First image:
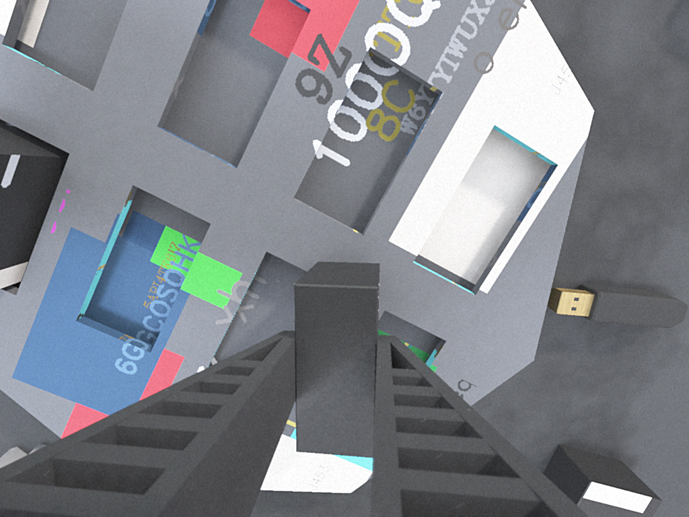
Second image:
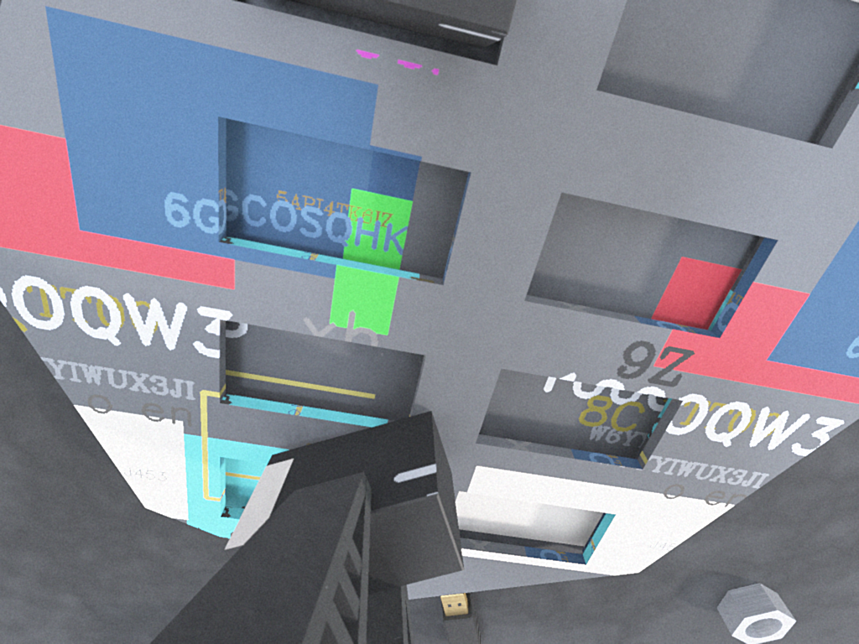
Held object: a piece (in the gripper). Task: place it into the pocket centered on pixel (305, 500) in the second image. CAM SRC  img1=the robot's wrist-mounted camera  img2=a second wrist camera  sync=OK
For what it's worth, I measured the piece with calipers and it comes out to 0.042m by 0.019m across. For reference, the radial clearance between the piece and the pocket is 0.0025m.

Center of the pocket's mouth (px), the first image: (381,383)
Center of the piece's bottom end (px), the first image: (347,327)
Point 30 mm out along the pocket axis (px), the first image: (398,448)
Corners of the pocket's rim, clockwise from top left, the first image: (384,310), (446,340), (377,449), (317,423)
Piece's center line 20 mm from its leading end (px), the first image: (340,353)
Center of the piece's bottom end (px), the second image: (363,462)
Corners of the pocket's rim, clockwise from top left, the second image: (219,456), (395,482), (381,538), (220,517)
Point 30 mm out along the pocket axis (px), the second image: (274,610)
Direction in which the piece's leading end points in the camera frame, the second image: [-0.04, -0.31, 0.95]
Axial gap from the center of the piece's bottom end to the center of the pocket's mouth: 3.2 mm
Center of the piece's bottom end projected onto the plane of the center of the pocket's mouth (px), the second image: (364,453)
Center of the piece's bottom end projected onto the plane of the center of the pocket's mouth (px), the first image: (347,323)
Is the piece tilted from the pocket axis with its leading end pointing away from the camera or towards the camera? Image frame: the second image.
Away
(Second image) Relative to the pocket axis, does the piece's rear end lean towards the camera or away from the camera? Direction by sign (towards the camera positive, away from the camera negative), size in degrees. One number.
10.2
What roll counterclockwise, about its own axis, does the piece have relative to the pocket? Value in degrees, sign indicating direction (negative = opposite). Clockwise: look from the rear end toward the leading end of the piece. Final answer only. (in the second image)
27.9
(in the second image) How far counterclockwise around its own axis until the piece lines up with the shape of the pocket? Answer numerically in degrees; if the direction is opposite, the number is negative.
-27.9
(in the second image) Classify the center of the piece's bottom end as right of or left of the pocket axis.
Right
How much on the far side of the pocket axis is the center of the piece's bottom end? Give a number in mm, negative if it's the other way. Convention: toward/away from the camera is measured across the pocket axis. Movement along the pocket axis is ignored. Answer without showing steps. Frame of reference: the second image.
-21.3
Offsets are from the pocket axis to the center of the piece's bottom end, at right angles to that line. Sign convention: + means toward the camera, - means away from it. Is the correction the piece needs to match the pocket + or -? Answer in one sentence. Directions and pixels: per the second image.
The correction is -.
